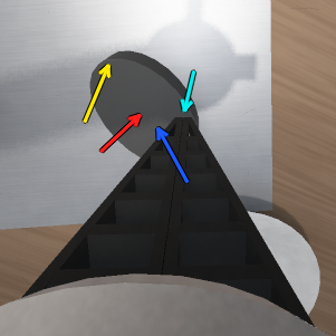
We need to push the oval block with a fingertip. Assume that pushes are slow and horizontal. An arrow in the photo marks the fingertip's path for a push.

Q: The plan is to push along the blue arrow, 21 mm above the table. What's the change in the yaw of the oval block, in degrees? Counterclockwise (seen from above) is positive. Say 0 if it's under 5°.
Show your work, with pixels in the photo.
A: The push goes from (186, 181) to (158, 129).
In the photo, it goes mostly up.
The center of mass is at (149, 107). Projected to the push's height, it's at (147, 111).
The push's line passes through the center of mass.
Pushing up, through the center of mass, slides it with almost no turn.
Answer: 0
